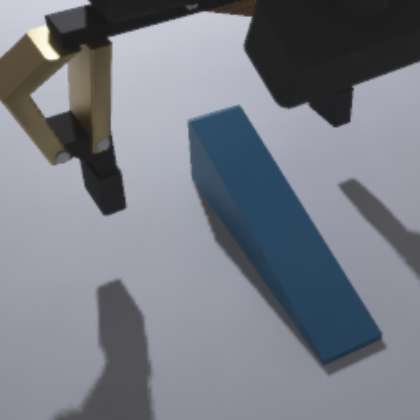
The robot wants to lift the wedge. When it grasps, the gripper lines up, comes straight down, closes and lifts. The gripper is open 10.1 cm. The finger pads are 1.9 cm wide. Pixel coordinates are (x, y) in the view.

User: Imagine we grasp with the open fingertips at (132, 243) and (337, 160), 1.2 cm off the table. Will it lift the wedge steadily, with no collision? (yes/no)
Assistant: yes
